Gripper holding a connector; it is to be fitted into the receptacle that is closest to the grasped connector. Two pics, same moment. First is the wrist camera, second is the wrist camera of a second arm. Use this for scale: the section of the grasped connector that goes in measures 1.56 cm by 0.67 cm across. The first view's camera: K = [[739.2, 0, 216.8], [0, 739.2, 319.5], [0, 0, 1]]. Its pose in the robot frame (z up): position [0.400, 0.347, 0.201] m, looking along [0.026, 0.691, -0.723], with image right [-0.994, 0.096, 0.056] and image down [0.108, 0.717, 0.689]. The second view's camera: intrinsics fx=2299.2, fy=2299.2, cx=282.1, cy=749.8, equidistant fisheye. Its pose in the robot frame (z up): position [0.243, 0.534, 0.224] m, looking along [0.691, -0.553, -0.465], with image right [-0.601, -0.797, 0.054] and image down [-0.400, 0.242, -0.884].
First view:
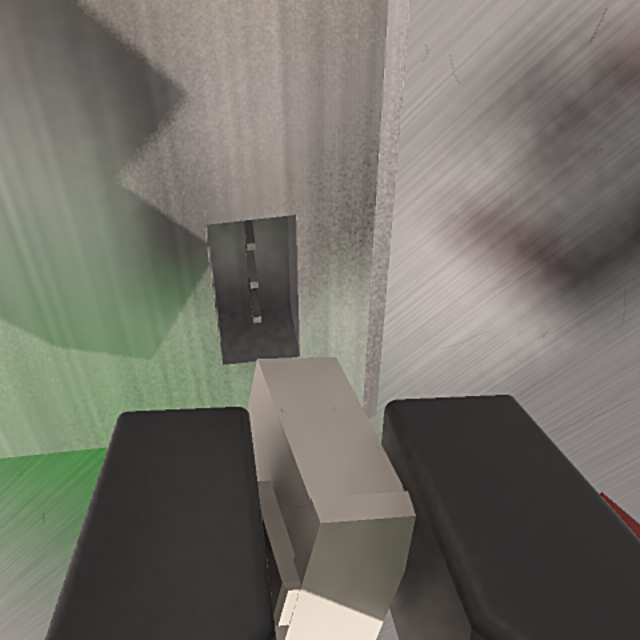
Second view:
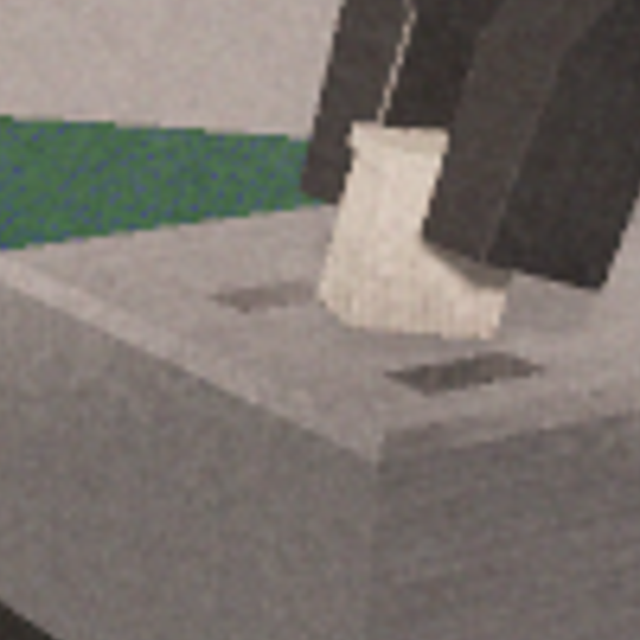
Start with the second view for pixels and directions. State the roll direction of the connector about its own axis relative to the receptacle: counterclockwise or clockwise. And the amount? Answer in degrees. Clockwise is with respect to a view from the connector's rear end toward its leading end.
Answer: Clockwise, 14°
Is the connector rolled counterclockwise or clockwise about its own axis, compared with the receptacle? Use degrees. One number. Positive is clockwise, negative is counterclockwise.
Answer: 14
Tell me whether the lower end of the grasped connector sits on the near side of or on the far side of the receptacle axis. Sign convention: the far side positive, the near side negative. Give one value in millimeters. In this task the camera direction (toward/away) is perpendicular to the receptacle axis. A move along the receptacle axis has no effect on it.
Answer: -7
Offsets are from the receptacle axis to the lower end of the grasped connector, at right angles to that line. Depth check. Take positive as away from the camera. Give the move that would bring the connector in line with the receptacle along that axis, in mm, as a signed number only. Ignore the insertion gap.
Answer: +7
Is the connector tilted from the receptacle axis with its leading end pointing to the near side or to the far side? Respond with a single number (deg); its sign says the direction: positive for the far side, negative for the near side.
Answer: 2
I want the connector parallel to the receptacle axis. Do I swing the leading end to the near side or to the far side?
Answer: Near side
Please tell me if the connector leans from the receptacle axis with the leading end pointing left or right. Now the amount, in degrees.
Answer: Left, 11°
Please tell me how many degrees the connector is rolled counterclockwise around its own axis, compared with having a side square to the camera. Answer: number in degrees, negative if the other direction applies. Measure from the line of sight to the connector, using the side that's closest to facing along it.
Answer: 31
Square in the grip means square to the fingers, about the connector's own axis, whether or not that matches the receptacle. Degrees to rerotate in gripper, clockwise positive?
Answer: -9°
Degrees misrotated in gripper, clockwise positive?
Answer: +9°
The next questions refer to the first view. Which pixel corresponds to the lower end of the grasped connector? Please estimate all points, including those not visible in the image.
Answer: (279, 426)
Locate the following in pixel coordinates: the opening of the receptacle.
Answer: (256, 296)
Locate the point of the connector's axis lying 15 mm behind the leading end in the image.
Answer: (334, 573)
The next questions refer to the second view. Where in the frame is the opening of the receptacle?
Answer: (467, 372)
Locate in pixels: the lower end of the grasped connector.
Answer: (404, 320)
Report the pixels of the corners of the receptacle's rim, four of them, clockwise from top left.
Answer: (380, 373), (503, 351), (552, 371), (428, 395)
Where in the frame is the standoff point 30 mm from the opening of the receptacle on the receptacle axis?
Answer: (493, 69)
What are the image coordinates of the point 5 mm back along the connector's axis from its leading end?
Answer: (418, 271)
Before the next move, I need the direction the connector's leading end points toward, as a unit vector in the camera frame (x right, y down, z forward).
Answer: [-0.24, 0.84, 0.49]
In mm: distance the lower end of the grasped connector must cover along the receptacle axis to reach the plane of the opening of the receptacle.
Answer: 7 mm
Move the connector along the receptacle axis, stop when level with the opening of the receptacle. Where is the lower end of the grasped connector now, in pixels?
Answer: (399, 389)
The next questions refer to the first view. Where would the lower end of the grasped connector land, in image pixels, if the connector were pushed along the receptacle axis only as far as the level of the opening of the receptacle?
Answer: (271, 369)
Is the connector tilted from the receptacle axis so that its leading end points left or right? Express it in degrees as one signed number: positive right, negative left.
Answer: -9
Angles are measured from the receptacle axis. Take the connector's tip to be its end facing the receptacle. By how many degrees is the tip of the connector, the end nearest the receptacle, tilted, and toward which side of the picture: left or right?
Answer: 9° to the left
